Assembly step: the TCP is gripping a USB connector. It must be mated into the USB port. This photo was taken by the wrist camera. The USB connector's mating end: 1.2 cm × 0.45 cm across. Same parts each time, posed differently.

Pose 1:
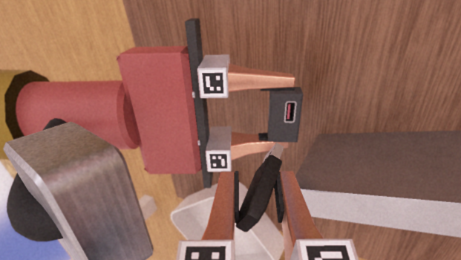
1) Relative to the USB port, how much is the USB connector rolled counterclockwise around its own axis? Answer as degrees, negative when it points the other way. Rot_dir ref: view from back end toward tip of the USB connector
-27.8
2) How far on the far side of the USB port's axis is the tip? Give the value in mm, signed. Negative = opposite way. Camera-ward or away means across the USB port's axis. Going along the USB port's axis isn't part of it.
+1.1
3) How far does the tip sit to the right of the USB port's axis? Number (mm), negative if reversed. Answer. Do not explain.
-12.2
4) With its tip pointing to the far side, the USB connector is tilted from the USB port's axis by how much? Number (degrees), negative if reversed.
-8.3
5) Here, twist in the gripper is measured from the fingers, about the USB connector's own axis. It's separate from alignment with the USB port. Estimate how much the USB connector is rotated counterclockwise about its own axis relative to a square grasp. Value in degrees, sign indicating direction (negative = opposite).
-25.2

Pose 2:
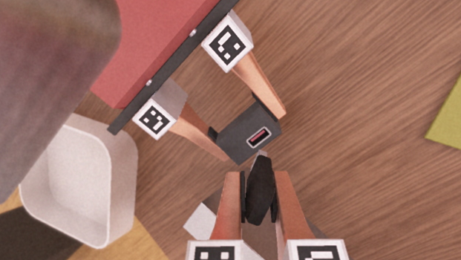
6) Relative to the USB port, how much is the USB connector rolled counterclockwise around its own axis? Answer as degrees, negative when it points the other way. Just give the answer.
+27.9
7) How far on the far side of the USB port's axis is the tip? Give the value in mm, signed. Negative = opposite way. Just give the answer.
+5.1
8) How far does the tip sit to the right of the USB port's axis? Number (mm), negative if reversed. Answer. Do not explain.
-0.5
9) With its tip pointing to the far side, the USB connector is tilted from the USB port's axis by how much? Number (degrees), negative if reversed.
+5.2
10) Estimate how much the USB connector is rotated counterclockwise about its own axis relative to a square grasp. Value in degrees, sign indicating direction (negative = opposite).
-21.1

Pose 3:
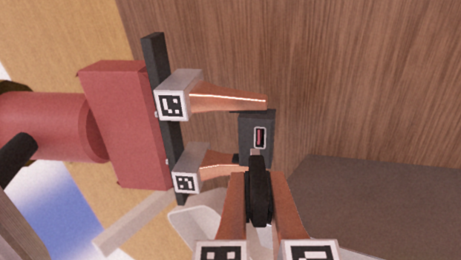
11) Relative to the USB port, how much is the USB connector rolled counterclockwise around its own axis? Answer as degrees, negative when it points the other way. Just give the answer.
-1.3
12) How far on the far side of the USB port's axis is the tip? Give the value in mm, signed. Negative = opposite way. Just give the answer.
+1.9
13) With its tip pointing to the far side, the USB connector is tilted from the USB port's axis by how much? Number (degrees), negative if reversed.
+8.2
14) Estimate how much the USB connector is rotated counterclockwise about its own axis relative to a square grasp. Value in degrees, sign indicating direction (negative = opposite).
-1.3

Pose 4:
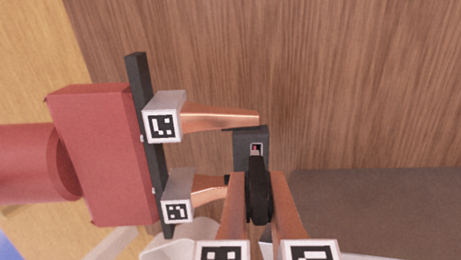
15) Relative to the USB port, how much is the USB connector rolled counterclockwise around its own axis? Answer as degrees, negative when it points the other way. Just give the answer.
-0.3
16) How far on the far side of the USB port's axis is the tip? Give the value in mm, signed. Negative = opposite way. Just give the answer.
-0.7
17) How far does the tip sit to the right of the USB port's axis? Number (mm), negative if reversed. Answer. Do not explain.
-1.4
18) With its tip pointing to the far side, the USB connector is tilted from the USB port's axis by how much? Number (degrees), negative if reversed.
+2.4
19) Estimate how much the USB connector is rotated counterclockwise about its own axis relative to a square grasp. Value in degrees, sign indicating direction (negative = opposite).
0.0

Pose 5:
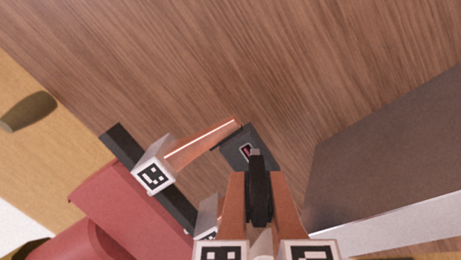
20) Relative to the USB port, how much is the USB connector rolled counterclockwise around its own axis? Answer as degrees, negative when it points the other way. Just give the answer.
-32.2
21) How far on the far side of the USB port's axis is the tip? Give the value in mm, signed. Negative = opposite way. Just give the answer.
+1.1
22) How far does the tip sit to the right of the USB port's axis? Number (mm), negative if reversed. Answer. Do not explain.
+2.1
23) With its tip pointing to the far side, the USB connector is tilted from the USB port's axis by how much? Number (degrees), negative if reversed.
-2.1
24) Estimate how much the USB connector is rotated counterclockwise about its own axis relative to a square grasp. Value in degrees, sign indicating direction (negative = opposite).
0.0

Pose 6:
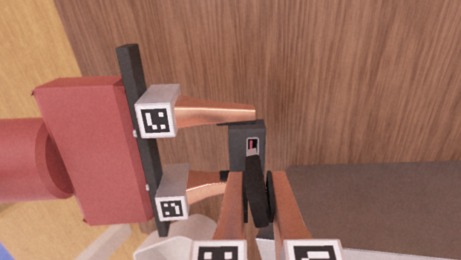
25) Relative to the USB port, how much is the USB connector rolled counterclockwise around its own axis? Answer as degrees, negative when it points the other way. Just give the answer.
+11.7
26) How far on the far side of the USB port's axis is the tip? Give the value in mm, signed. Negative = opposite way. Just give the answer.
+1.9
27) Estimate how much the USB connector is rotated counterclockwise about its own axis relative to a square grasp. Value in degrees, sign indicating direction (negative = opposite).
+11.7

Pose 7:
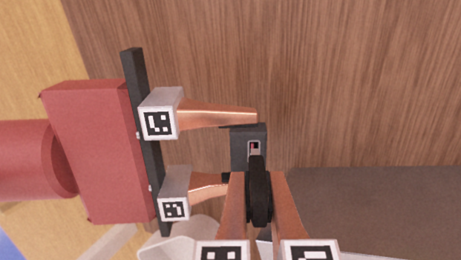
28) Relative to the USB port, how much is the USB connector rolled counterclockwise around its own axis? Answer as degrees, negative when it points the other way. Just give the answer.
0.0
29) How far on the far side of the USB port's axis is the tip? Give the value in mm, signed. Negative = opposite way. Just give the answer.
0.0
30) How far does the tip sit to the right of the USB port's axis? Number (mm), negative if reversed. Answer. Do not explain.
0.0
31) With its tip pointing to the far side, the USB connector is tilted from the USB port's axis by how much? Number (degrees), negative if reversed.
0.0
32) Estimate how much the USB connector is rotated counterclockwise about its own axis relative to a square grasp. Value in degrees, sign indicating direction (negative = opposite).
0.0

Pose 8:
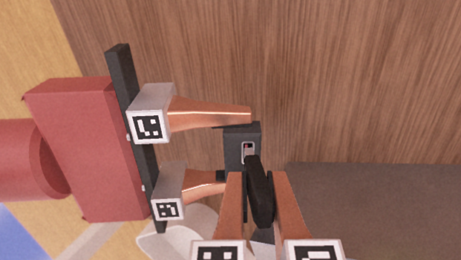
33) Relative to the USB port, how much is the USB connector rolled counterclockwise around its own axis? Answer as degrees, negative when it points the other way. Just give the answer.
0.0
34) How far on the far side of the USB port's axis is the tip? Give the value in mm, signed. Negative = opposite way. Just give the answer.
0.0
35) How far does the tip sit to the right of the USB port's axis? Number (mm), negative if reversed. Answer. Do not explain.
0.0
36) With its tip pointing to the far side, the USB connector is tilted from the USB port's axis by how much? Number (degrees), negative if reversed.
+3.0
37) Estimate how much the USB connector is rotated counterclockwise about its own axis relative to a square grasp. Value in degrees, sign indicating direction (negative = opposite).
+0.2
